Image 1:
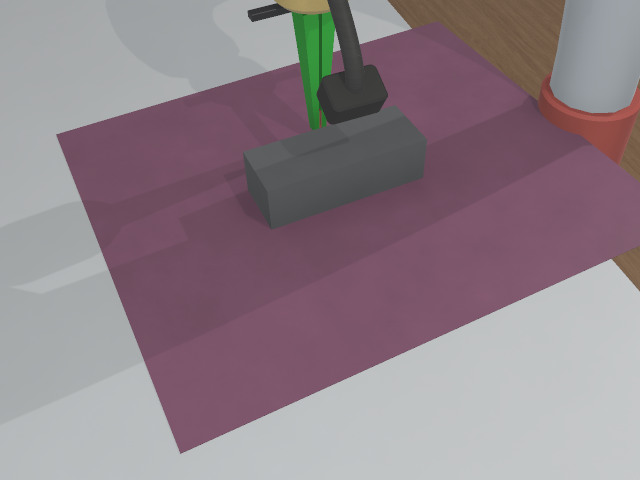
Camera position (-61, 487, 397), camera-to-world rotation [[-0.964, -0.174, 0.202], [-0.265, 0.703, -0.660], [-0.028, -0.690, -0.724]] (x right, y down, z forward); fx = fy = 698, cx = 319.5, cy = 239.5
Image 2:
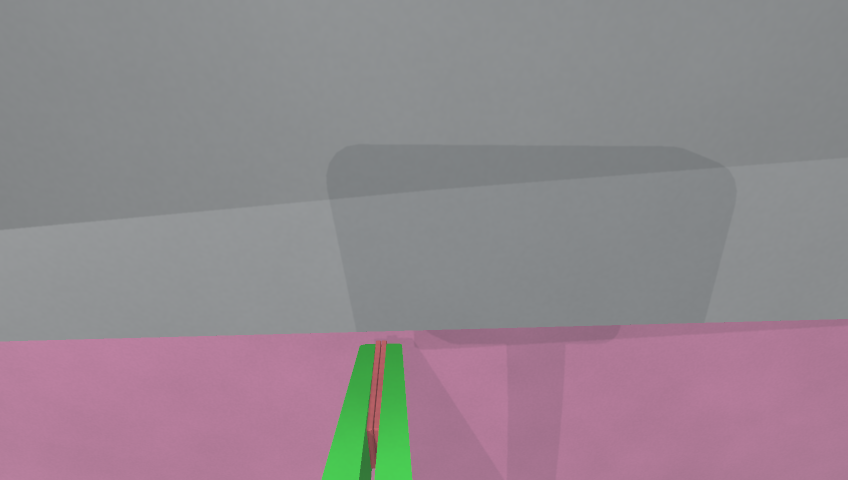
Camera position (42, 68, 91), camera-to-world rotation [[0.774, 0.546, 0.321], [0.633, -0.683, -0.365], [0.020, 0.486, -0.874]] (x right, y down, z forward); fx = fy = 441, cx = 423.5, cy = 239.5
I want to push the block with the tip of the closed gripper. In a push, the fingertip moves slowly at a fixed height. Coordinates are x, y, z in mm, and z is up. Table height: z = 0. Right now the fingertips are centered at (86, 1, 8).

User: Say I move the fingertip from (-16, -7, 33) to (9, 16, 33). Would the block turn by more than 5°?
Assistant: No
